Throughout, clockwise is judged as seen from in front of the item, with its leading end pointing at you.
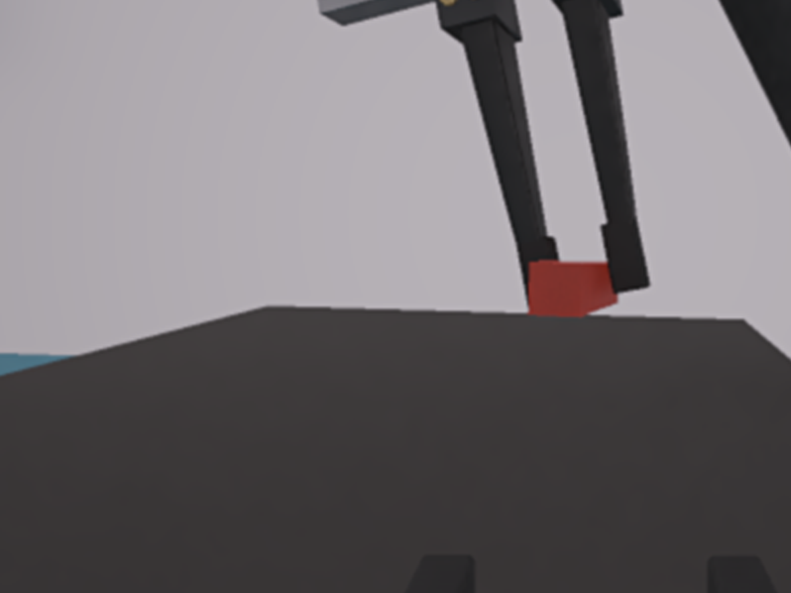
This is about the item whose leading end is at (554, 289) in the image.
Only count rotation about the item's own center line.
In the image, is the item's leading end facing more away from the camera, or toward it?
toward
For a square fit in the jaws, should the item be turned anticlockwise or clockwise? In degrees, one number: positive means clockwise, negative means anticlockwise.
-13
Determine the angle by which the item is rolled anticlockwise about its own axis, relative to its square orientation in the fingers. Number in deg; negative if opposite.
-13
